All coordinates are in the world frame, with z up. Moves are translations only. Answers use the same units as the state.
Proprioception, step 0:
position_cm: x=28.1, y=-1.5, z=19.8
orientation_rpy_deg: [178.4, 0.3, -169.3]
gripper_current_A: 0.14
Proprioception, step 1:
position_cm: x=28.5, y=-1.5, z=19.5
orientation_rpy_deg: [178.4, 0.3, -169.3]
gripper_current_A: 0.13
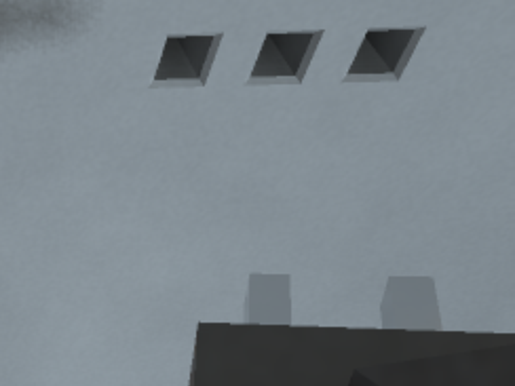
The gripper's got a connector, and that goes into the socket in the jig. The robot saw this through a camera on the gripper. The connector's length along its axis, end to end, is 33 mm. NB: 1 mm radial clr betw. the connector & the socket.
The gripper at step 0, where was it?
x=28.1, y=-1.5, z=19.8
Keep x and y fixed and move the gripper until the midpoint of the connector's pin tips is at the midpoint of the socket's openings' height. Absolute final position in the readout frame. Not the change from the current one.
x=28.5, y=-1.5, z=15.0
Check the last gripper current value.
0.13 A
